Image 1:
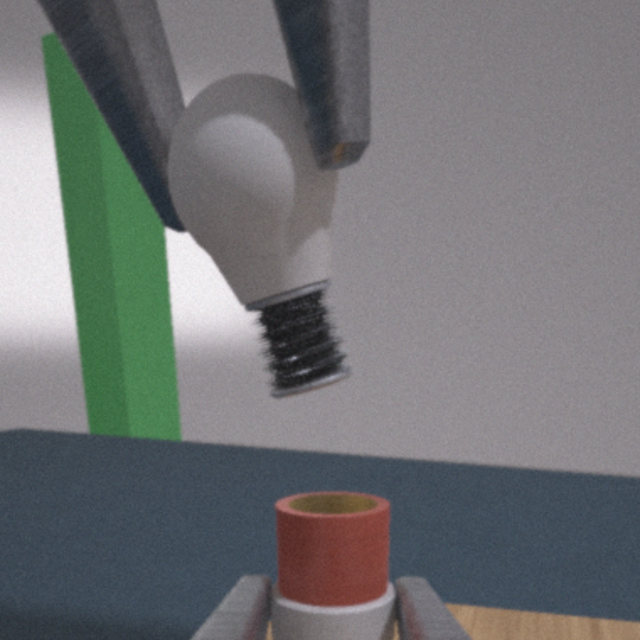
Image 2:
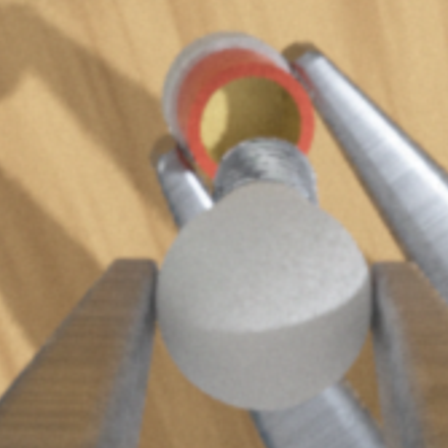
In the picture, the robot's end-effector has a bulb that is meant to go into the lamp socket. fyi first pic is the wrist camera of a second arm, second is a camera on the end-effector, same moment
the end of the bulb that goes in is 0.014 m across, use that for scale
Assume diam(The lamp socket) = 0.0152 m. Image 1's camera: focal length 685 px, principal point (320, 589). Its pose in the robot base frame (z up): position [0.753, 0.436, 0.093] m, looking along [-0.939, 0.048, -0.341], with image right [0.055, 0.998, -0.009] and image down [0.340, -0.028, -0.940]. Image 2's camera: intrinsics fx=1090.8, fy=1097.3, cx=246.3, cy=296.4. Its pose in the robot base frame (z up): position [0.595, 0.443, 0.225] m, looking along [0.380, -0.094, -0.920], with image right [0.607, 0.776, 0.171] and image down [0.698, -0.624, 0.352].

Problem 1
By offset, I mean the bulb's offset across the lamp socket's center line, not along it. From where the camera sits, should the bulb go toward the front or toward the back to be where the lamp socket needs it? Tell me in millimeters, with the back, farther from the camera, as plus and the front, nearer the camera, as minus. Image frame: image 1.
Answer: +1.7 mm
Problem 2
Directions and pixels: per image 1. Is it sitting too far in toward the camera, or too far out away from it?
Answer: Too far in toward the camera
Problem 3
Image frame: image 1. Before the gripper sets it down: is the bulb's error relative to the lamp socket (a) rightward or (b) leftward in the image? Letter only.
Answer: b
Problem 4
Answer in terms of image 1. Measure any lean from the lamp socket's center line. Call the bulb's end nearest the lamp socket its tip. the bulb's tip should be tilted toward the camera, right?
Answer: yes
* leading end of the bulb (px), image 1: (312, 385)
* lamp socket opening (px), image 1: (332, 503)
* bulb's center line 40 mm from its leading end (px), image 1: (229, 89)
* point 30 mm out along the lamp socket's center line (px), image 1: (332, 311)
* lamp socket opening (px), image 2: (251, 128)
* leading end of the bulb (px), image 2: (265, 182)
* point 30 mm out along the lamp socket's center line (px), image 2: (294, 179)
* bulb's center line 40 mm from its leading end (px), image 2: (263, 357)
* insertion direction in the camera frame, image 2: [-0.17, -0.35, 0.92]
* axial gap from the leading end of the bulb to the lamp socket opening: 19.2 mm
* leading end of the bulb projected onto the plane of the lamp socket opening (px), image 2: (241, 149)
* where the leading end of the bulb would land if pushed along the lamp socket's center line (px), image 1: (313, 506)
